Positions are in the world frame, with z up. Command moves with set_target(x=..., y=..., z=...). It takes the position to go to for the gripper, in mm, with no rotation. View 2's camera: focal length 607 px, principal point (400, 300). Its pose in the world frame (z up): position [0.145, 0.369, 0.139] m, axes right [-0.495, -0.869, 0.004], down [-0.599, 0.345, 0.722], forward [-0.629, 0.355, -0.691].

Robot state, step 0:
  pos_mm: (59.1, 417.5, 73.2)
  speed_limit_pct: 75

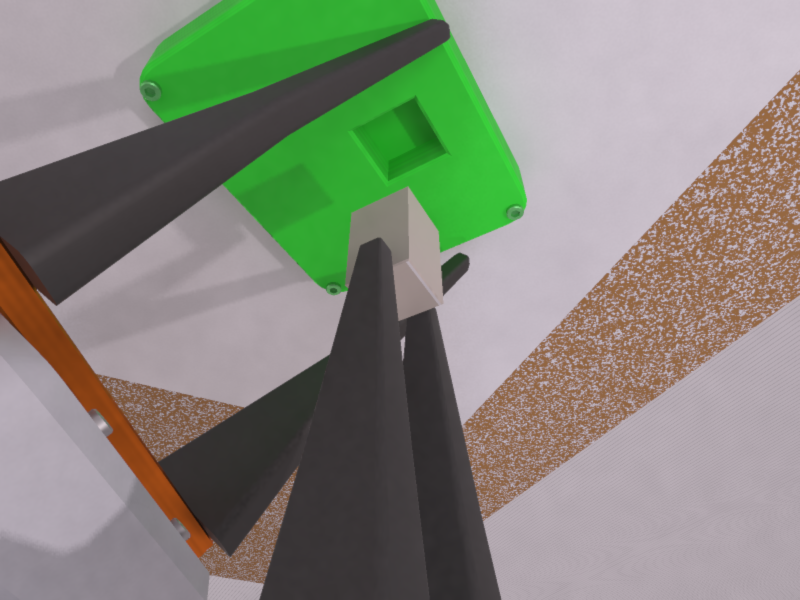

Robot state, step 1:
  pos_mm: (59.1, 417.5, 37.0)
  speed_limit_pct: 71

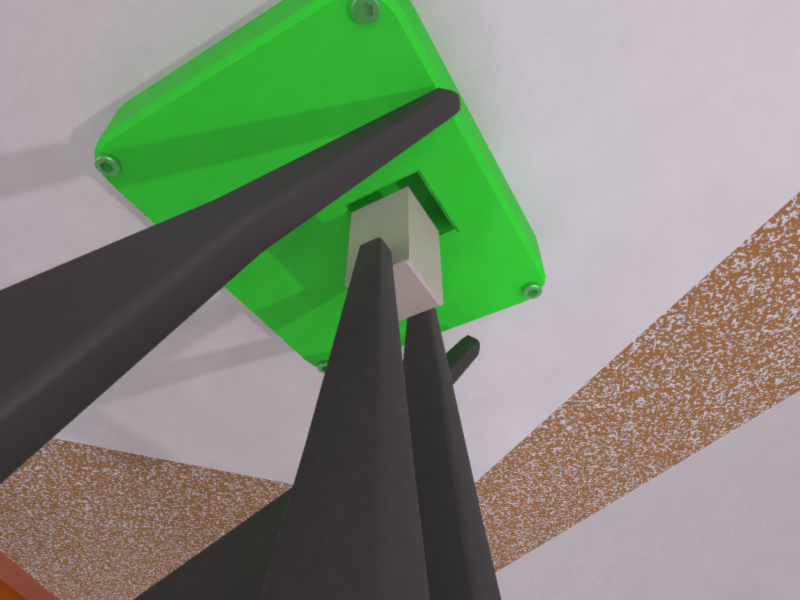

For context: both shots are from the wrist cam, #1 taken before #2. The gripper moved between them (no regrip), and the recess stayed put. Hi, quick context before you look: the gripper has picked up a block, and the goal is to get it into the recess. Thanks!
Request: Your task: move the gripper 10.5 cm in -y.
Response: set_target(x=59.1, y=312.5, z=37.0)
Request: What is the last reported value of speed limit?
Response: 71%
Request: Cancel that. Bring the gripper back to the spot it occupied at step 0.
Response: set_target(x=59.1, y=417.5, z=73.2)
